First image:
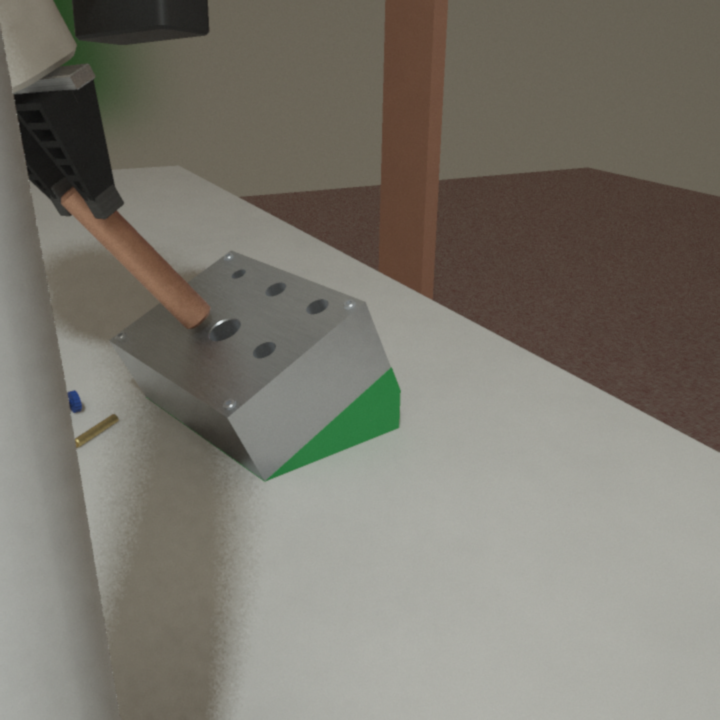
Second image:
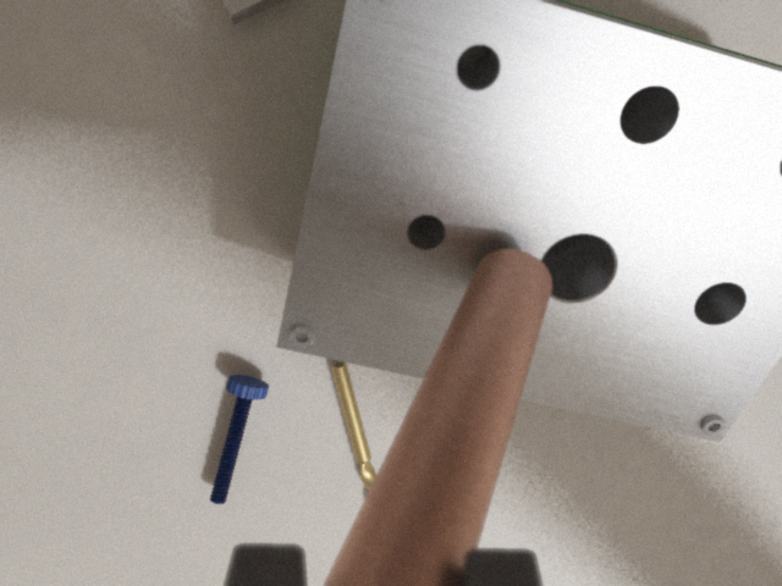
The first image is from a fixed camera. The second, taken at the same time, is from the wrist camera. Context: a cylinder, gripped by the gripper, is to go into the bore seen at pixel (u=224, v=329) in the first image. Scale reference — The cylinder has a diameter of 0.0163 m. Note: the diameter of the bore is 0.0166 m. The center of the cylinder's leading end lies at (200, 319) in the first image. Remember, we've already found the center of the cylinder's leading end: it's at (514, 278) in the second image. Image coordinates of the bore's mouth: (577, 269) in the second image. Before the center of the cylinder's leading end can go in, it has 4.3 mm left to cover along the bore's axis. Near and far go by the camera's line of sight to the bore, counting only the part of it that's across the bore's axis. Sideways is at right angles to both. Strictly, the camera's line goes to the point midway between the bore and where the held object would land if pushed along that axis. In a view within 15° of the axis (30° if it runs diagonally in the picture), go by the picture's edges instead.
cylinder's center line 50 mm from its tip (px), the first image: (128, 246)
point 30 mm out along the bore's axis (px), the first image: (198, 281)
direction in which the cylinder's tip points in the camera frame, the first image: [0.61, 0.68, 0.41]
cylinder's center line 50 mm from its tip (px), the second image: (448, 449)
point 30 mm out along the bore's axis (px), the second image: (620, 348)
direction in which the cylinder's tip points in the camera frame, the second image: [0.35, -0.54, 0.76]
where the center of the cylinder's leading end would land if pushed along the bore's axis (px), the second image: (511, 268)
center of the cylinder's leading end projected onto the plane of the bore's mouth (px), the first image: (204, 326)
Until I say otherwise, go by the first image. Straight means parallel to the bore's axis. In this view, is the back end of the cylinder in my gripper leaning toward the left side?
Yes
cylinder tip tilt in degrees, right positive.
15
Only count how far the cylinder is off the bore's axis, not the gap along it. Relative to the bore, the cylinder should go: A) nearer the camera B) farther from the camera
A
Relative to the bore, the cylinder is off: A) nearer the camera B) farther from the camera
B
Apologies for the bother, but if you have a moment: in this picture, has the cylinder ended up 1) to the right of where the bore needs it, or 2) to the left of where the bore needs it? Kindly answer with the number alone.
2
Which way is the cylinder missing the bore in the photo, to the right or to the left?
It's missing it to the left.
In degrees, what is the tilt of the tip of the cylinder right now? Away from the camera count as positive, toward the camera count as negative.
-14°
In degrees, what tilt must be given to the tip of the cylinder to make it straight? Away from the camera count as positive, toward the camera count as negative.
+14°
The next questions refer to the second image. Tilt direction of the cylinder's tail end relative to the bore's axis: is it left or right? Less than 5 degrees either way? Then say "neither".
left
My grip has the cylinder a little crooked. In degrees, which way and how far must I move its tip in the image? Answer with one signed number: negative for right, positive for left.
20°
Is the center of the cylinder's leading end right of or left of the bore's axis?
left
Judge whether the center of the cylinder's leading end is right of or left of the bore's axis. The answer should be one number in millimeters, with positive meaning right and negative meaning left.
-12.9
